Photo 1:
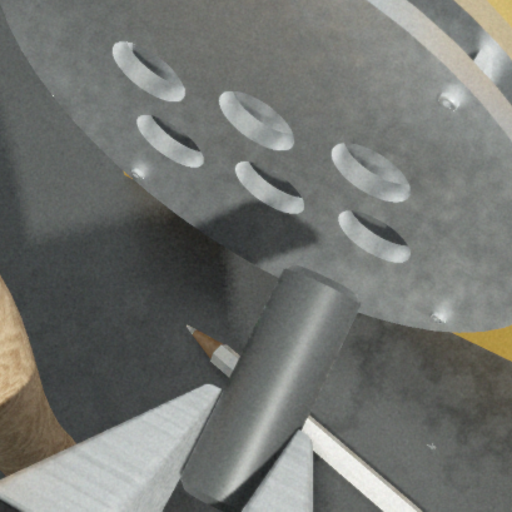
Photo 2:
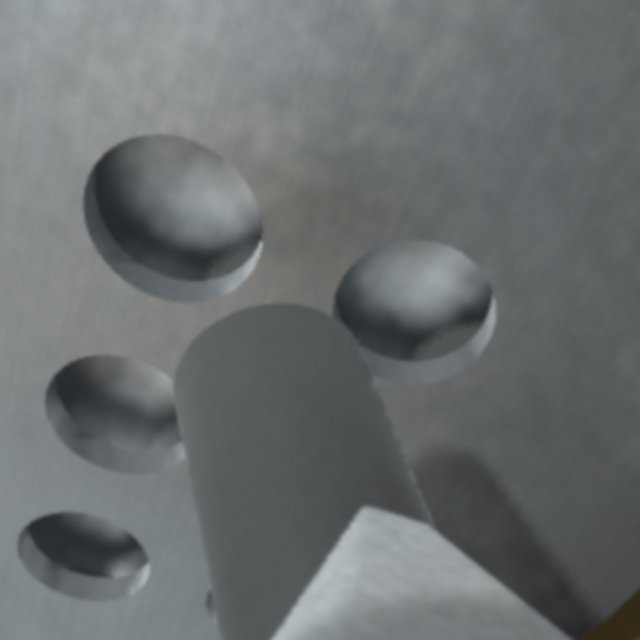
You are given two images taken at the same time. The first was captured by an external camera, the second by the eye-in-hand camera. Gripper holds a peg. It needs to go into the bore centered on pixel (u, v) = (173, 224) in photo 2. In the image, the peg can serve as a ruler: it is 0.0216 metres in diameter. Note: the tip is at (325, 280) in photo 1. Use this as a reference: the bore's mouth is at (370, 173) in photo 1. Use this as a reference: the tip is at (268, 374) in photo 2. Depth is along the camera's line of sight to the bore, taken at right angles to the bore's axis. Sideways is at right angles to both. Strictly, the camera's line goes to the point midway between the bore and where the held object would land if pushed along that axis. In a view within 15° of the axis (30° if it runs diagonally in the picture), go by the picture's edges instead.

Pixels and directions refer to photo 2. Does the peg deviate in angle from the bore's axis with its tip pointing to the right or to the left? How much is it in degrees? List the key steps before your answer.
Tip at (268, 374)
20 mm back along its center line: (306, 499)
If it were straight, that would be at (247, 491)
The difference has a component of 59.6 px to the right
At about 10.17 px/mm, that's 59.6 / 10.17 = 5.9 mm
Its rear end leans asin(5.9 / 20) = 17° that way, so its tip points to the left
So: 17° left
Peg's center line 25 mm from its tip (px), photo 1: (281, 372)
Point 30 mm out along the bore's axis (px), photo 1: (310, 267)
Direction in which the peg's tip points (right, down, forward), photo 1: [0.42, -0.88, 0.23]
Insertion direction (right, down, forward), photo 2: [0.00, -0.71, 0.71]
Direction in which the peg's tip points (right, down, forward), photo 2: [-0.28, -0.74, 0.61]
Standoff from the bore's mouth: 25.0 mm
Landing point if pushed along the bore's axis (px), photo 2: (288, 266)
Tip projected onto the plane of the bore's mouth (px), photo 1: (373, 204)
